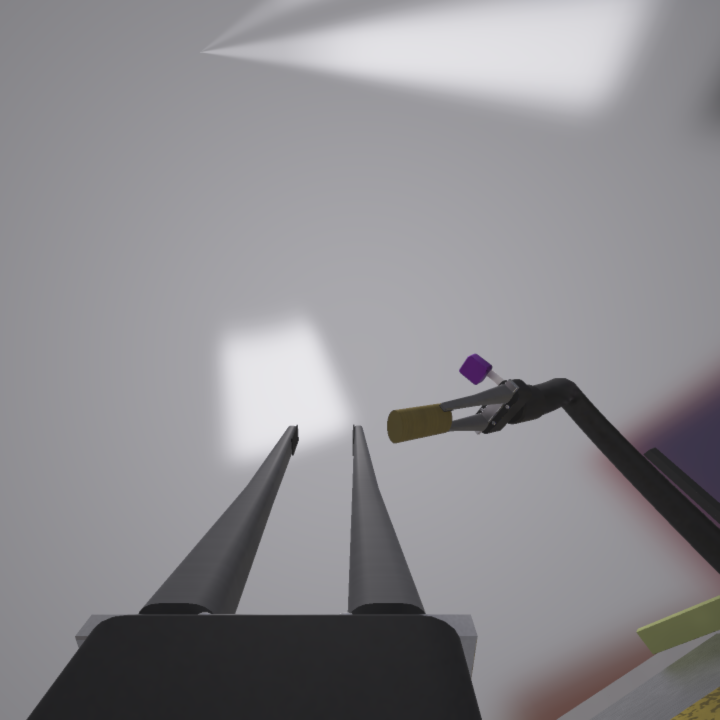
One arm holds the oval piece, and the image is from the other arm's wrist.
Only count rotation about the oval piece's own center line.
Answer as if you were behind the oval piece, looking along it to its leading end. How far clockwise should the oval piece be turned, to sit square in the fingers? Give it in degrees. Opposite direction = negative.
-26
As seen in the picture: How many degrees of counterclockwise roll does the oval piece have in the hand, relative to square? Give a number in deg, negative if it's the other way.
26
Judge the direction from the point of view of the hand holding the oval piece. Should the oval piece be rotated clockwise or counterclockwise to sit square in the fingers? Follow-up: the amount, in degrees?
Counterclockwise, 26°
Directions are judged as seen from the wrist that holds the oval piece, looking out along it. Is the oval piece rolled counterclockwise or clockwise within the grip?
Clockwise
